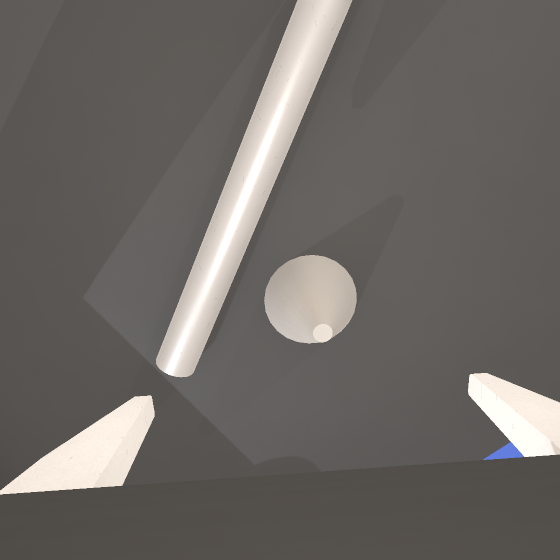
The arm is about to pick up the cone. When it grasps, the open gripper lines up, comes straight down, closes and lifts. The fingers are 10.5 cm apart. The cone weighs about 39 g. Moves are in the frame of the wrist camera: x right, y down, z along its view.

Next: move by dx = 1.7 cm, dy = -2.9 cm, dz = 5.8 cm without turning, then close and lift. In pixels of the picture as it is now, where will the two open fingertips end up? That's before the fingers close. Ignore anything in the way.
(230, 303) and (439, 290)

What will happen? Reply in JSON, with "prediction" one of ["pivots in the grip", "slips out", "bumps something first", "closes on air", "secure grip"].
{"prediction": "slips out"}
